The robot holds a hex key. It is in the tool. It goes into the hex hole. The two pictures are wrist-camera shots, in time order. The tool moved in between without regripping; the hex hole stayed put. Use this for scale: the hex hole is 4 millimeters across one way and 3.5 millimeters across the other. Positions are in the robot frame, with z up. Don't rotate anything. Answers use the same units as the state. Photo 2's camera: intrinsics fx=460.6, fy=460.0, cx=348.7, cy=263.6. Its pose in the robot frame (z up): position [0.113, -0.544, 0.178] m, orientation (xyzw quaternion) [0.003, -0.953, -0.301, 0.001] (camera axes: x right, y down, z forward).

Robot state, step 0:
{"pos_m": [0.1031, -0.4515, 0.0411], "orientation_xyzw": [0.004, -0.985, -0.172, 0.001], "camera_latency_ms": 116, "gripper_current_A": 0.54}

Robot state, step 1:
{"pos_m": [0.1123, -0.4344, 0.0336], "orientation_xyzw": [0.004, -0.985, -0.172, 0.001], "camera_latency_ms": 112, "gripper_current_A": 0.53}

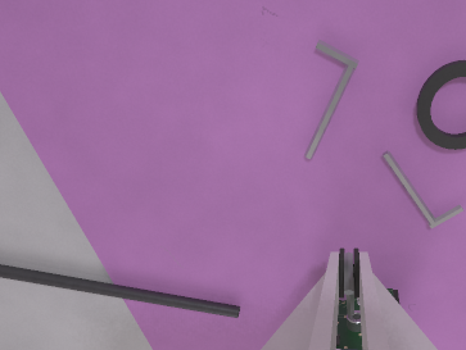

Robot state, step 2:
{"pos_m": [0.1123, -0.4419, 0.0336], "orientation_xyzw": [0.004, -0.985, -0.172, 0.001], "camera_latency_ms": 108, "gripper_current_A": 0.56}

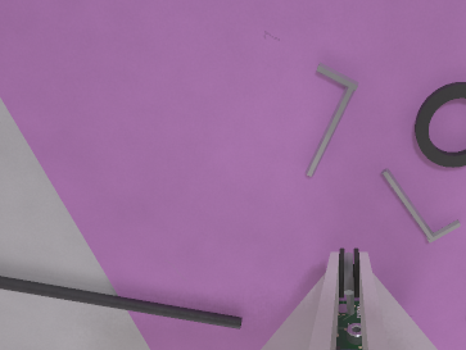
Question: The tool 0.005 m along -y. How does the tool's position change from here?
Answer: [0.0000, -0.0050, 0.0000]
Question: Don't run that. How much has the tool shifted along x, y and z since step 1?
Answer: [0.0000, -0.0075, 0.0000]
